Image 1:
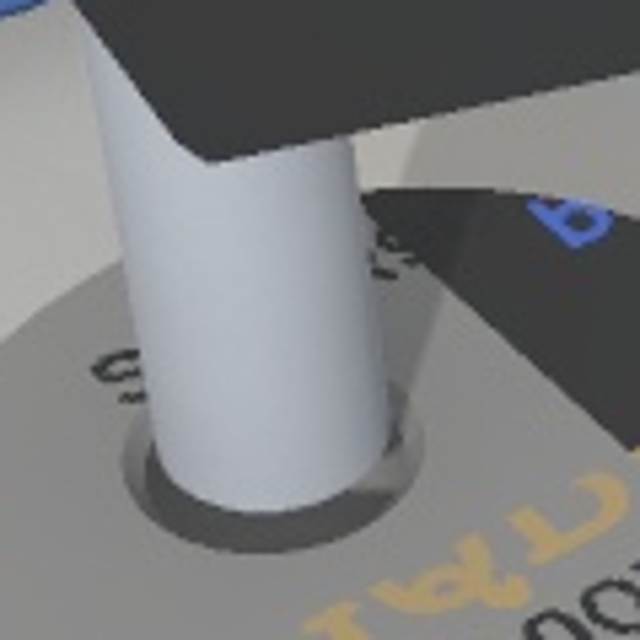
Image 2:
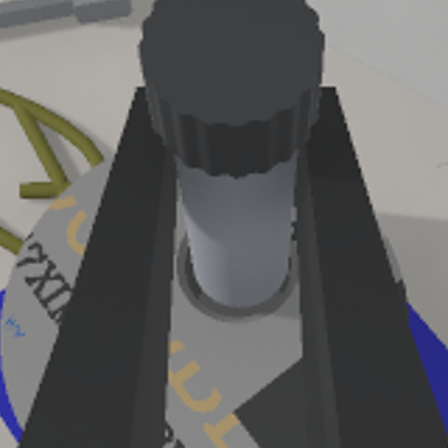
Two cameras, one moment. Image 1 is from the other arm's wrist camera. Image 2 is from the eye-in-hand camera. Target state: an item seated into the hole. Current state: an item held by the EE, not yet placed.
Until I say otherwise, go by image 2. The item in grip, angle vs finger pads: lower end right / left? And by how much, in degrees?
1 degree right

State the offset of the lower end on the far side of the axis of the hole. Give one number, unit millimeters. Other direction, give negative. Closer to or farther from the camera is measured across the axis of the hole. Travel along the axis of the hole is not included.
0

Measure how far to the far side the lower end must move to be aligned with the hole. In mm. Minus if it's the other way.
0
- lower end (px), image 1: [275, 442]
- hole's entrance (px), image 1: [273, 449]
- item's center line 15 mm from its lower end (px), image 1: [249, 280]
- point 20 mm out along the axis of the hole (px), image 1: [243, 232]
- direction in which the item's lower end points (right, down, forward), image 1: [0.00, 0.68, 0.73]
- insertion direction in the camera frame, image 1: [-0.02, 0.68, 0.73]
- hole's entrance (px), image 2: [237, 262]
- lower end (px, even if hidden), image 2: [240, 262]
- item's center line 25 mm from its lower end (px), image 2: [238, 207]
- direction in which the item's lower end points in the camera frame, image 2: [-0.01, 0.46, 0.89]
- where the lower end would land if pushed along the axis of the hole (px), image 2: [240, 263]
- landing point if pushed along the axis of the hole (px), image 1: [275, 444]

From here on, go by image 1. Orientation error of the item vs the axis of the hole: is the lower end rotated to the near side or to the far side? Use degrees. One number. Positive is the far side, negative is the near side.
0

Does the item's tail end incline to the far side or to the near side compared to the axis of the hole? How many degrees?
0 degrees

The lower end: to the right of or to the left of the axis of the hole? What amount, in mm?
0 mm

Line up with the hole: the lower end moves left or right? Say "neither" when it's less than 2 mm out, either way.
neither
